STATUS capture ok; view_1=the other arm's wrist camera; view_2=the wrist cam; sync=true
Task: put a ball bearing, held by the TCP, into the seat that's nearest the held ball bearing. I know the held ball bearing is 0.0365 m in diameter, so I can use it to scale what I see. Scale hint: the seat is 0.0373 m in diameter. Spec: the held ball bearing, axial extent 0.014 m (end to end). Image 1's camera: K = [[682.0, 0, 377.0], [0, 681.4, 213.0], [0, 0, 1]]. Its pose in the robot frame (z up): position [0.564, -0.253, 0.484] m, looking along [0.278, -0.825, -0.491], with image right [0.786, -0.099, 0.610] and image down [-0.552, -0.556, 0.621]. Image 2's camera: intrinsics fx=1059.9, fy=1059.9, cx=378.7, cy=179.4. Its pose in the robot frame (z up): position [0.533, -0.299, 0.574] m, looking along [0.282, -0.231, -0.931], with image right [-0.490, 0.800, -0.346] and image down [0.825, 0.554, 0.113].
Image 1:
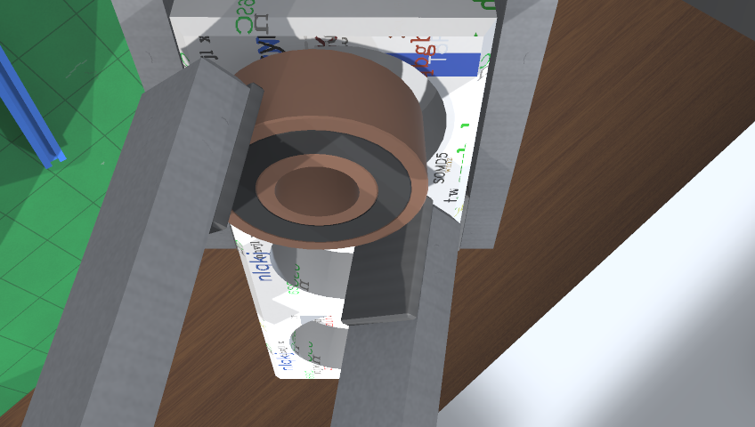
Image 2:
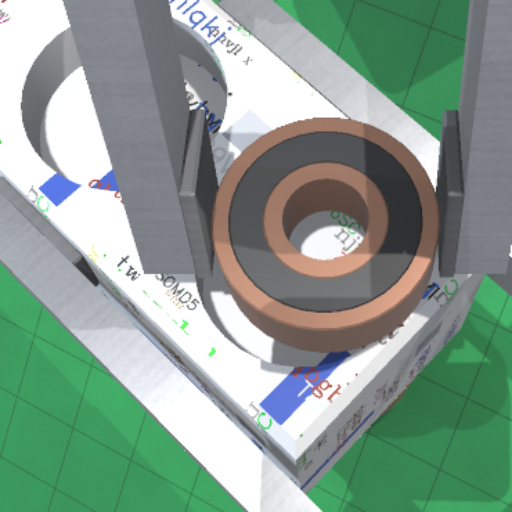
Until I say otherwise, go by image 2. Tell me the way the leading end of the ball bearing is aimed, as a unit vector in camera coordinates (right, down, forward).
[-0.01, 0.40, 0.92]
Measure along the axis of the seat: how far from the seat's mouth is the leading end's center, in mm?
2.3 mm
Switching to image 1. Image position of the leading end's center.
(319, 128)
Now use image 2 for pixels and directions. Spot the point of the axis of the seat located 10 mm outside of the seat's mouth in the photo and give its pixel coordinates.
(302, 240)
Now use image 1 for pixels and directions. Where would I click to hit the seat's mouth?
(342, 126)
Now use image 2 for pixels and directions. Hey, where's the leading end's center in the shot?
(328, 248)
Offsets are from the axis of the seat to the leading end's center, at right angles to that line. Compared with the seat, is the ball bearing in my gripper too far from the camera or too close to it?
It's too far from the camera.
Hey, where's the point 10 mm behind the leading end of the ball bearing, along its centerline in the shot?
(326, 227)
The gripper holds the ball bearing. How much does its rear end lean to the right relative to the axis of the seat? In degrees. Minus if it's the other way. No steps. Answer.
-2.0
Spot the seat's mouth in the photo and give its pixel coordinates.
(303, 260)
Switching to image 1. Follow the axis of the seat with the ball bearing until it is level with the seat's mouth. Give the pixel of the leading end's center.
(319, 118)
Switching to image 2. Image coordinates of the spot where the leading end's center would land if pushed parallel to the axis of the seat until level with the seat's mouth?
(328, 252)
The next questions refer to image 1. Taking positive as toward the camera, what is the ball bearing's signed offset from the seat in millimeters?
+1.8 mm
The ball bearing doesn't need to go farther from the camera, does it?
Yes, it does.
